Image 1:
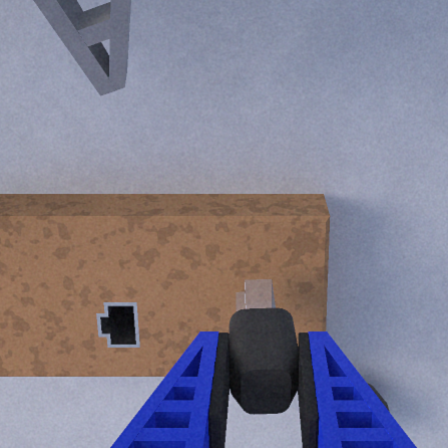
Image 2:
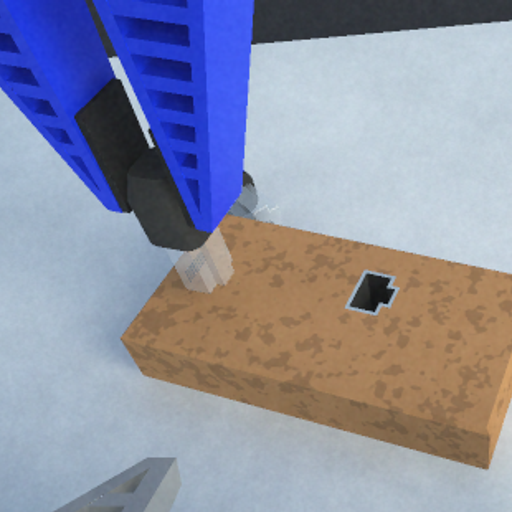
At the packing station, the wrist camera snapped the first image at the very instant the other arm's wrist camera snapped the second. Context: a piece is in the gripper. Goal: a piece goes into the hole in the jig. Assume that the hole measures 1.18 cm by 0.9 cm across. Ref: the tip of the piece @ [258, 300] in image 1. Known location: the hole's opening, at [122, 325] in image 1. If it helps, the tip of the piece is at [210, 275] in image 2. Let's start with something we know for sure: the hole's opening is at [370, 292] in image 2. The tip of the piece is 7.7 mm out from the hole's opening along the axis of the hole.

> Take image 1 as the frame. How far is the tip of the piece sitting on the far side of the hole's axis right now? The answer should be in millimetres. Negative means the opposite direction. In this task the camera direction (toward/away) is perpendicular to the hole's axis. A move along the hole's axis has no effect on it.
-20.5
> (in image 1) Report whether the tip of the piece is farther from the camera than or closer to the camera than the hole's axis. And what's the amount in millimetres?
20.5 mm closer
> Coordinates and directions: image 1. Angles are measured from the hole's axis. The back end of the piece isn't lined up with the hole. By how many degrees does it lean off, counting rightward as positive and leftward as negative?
+3.0°
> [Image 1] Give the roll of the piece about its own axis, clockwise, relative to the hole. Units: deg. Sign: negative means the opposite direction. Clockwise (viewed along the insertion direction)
0.0
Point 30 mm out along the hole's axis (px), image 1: [88, 406]
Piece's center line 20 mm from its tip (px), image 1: [262, 350]
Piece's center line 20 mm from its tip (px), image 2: [179, 210]
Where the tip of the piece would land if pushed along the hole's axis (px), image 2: [219, 296]
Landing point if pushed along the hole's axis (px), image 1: [258, 283]
